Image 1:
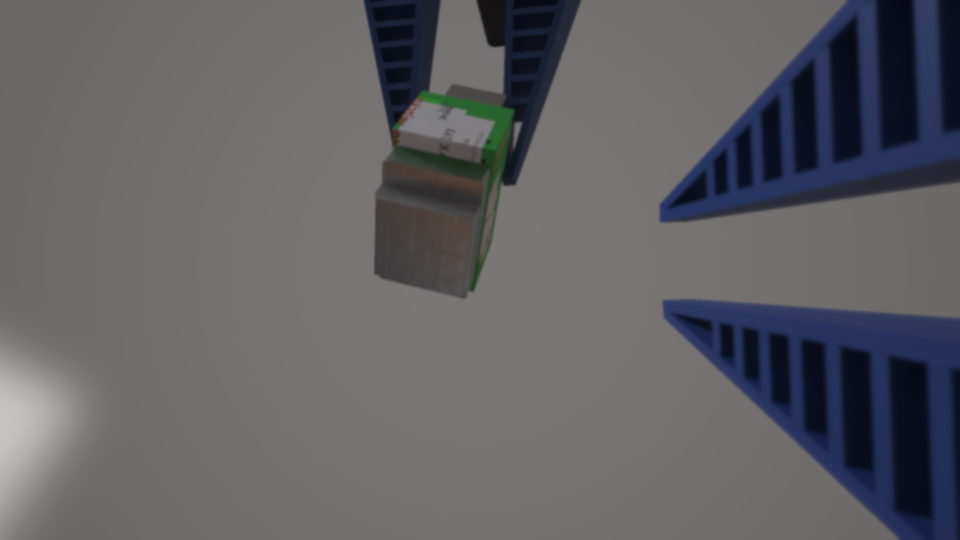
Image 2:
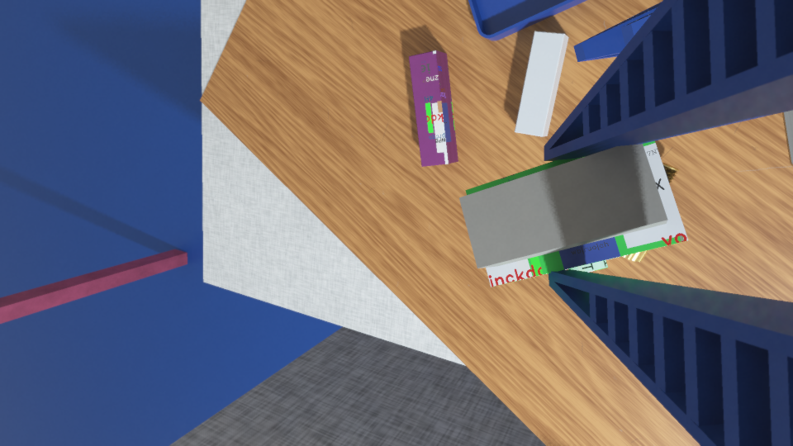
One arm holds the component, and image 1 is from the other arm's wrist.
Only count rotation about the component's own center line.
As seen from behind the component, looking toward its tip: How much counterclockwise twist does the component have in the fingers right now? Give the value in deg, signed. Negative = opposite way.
14
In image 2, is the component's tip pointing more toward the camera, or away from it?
Away
